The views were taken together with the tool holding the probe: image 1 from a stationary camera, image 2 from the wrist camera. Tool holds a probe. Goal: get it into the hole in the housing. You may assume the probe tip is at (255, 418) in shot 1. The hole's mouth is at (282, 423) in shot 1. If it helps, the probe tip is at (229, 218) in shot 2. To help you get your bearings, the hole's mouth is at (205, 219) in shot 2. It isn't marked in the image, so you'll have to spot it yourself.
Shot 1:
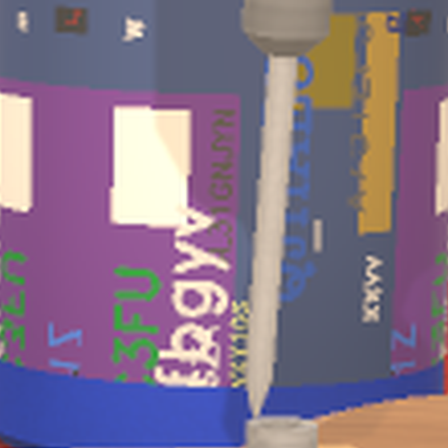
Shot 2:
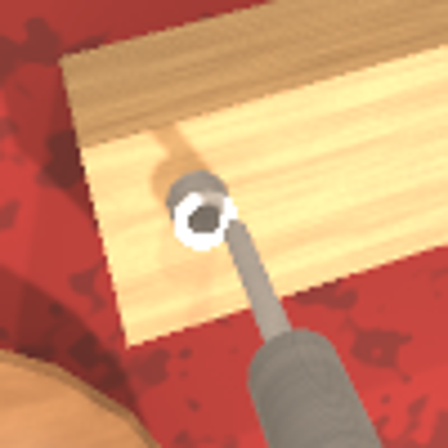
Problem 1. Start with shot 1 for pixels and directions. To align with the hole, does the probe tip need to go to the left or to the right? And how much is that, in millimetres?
Right, 2 mm

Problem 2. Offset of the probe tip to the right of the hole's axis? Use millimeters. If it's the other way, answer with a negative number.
-2

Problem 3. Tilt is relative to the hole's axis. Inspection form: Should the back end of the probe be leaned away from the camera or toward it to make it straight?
The back end should be leaned 5.4° away from the camera.

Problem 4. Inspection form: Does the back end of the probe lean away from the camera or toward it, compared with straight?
The back end leans 5.4° toward the camera.
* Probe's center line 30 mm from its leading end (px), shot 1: (283, 57)
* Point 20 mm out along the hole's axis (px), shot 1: (291, 182)
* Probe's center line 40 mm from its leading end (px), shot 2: (315, 426)
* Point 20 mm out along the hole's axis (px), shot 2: (246, 327)
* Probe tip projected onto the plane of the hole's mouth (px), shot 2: (229, 216)
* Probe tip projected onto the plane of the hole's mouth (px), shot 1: (255, 423)

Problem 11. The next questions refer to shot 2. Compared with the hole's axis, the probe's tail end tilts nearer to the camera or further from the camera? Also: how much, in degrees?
Nearer, 5.9 deg

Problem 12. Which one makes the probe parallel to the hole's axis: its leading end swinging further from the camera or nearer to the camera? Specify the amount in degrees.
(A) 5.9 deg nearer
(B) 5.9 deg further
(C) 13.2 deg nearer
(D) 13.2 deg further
A

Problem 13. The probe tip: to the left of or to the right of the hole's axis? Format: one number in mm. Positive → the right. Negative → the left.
2

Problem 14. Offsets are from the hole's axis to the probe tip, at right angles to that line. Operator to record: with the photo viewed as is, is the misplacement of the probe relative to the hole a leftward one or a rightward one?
Rightward
